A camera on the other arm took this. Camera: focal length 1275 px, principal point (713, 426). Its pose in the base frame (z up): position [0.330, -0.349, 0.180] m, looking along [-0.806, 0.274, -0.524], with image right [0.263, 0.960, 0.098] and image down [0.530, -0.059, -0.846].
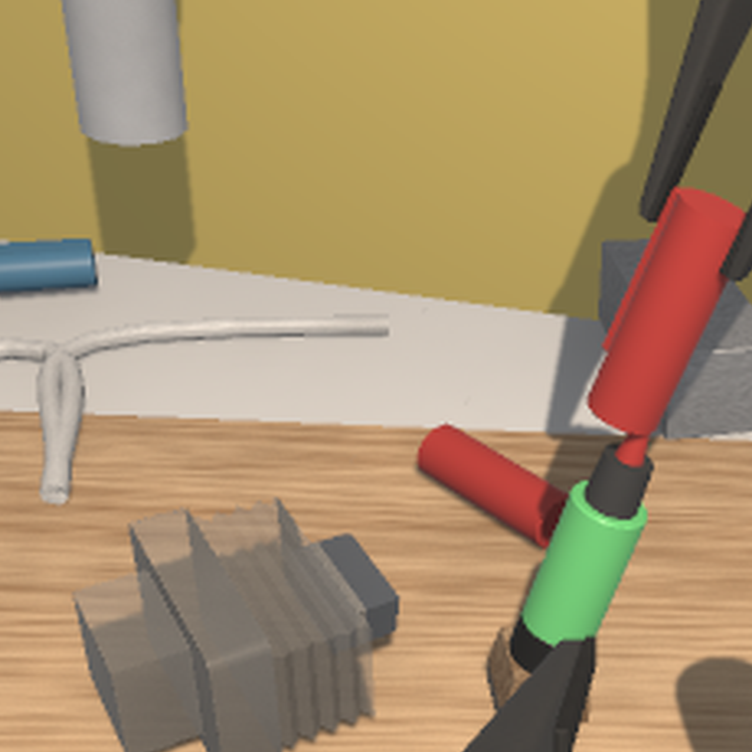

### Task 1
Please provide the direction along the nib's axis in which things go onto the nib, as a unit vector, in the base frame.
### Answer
[0.01, -0.30, -0.95]

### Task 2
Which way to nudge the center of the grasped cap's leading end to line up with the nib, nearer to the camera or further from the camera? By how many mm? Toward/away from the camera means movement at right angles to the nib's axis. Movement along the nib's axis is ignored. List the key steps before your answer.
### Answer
Leading end at (621, 413), nib at (642, 427)
Gap along the axis ≈ 0.5 mm
Pushed straight on, it lands at (620, 415)
Its miss has a component of 3.3 px further from the camera
Scale that way ≈ 1.93 px/mm
Offset = 3.3 / 1.93 = 1.7 mm
Answer: Nearer, 1.7 mm

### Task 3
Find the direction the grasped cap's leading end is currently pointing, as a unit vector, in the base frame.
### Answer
[-0.02, -0.33, -0.95]

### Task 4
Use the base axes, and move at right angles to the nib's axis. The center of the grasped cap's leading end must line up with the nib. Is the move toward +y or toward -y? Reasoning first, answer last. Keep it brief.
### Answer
Move to the right ≈ 5.4 mm, along [0.40, 0.88, -0.27]
Move further from the camera ≈ -1.7 mm, along [-0.92, 0.38, -0.13]
y: 5.4 × 0.88 + -1.7 × 0.38 = 4.1 mm
Answer: +y

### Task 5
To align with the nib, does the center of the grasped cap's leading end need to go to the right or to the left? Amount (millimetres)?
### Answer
Right, 5.4 mm

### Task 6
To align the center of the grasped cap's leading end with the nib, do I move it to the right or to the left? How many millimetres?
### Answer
Right, 5.4 mm

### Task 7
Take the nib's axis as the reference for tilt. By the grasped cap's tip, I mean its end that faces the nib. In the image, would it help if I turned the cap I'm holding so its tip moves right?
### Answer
Yes

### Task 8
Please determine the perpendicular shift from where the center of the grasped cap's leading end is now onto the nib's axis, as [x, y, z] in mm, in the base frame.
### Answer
[3.7, 4.1, -1.2]
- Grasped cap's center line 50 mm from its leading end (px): (714, 215)
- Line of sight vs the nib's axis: 65°
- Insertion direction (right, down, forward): [-0.38, 0.83, 0.41]
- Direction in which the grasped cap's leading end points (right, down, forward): [-0.41, 0.81, 0.42]
